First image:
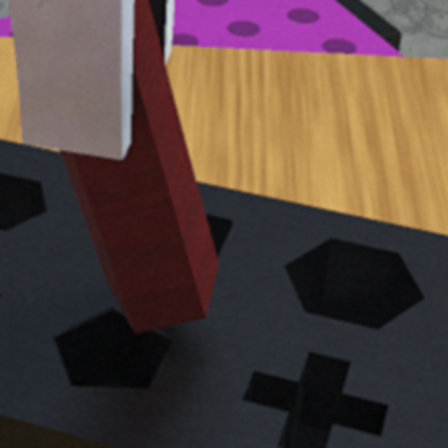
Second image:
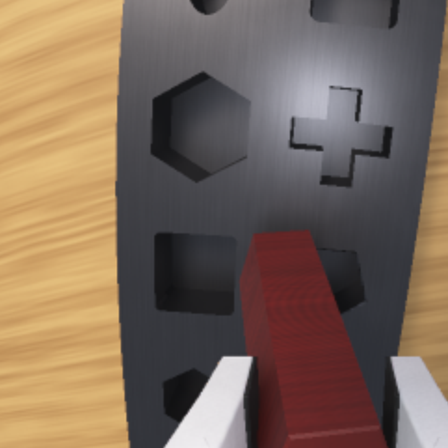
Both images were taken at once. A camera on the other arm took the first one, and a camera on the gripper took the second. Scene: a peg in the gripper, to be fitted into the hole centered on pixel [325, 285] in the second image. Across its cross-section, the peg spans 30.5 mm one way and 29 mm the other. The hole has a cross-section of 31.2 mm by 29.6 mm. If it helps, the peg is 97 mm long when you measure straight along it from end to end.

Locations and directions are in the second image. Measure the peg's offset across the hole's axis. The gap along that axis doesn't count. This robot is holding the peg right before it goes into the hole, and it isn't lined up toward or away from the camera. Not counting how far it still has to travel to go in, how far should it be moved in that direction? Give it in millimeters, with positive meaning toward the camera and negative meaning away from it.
-9.2 mm
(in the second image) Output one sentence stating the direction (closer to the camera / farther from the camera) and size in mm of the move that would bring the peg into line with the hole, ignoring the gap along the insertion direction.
Move it 9.2 mm farther from the camera.
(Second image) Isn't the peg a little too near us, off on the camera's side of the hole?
Yes
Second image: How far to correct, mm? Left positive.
-16.5 mm
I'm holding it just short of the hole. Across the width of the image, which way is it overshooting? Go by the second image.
To the left.
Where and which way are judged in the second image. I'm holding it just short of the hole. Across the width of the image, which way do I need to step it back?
To the right.
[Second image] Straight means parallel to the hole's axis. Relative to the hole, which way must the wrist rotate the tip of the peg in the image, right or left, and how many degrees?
Right, 11 degrees
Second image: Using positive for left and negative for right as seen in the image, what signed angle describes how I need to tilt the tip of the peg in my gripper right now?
-11°
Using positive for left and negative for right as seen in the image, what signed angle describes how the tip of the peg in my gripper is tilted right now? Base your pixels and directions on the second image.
11°
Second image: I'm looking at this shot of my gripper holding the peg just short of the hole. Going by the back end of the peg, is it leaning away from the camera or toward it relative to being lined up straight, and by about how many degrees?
Away from the camera, 11°
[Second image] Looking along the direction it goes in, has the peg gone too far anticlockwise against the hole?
Yes
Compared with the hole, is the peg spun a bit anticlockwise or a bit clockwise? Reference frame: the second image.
anticlockwise
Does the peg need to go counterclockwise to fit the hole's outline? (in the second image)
No
